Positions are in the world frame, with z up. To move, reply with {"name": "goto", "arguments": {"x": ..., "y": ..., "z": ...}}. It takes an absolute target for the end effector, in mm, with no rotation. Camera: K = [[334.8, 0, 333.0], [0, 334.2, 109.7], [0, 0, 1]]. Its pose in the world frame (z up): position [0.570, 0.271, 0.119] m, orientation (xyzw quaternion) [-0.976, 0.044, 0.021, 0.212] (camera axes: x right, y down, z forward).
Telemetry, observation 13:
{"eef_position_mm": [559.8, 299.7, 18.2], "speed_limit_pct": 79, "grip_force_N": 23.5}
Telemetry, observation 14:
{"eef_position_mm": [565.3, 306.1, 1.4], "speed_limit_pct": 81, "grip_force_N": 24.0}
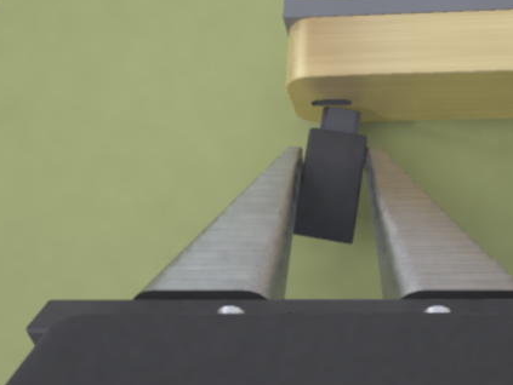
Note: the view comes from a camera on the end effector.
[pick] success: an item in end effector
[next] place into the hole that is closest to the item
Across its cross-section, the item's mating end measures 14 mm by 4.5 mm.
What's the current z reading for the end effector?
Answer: 1.4 mm
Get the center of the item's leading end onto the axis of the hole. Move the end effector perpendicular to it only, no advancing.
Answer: {"name": "goto", "arguments": {"x": 561.4, "y": 306.4, "z": 4.1}}
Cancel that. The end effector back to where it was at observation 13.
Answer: {"name": "goto", "arguments": {"x": 559.8, "y": 299.7, "z": 18.2}}
